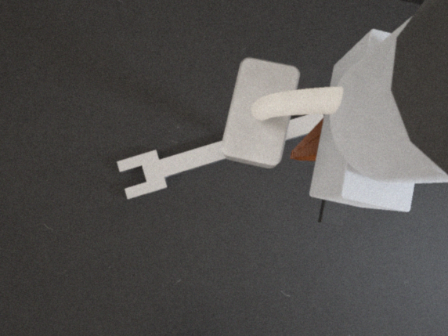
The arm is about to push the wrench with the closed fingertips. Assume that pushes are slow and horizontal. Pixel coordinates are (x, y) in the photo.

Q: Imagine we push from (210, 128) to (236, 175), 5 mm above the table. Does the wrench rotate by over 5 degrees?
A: Yes.
